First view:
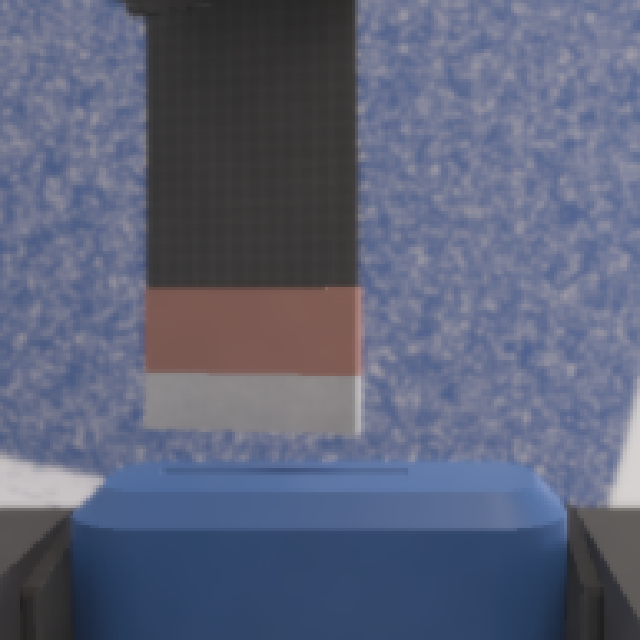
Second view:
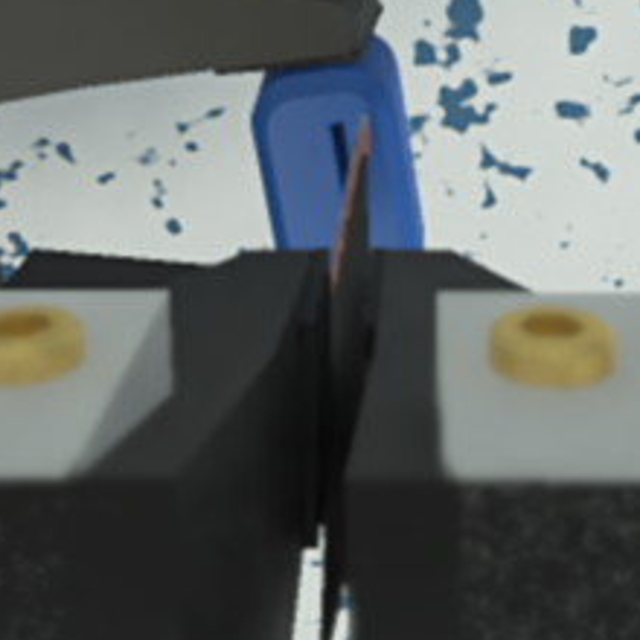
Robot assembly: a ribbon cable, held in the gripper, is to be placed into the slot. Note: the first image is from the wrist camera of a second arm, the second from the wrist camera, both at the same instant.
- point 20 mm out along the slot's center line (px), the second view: (336, 289)
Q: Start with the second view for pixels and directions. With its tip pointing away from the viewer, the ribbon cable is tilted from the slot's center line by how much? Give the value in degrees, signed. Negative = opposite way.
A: 1.1
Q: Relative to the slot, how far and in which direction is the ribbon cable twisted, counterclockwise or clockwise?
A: It's twisted 19.8° clockwise.
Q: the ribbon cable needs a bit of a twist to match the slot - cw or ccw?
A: ccw
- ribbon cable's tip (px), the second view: (349, 184)
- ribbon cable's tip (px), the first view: (250, 431)
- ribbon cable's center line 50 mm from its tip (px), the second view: (345, 497)
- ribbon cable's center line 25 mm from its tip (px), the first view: (249, 74)
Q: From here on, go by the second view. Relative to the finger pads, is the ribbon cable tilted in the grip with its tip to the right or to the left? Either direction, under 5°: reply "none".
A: none
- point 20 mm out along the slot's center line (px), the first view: (283, 183)
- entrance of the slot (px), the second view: (348, 194)
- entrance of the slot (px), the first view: (284, 471)
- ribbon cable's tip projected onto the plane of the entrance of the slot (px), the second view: (350, 173)
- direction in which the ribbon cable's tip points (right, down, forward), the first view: [0.01, 1.00, -0.02]
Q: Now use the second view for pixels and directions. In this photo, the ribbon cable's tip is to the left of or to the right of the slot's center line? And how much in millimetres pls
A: 0.0 mm
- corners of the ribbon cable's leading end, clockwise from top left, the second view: (359, 113), (368, 115), (339, 253), (331, 251)
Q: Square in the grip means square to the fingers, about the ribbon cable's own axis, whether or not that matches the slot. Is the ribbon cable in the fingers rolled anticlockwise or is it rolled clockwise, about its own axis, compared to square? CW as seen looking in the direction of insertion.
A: clockwise
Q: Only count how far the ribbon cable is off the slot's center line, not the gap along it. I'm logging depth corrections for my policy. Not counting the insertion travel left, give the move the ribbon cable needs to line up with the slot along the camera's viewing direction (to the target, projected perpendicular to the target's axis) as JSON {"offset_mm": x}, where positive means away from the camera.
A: {"offset_mm": 2.5}
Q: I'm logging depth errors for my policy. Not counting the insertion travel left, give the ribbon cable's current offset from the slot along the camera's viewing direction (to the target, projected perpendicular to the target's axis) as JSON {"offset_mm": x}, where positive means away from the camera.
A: {"offset_mm": -2.5}
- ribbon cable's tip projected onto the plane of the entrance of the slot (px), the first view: (250, 469)
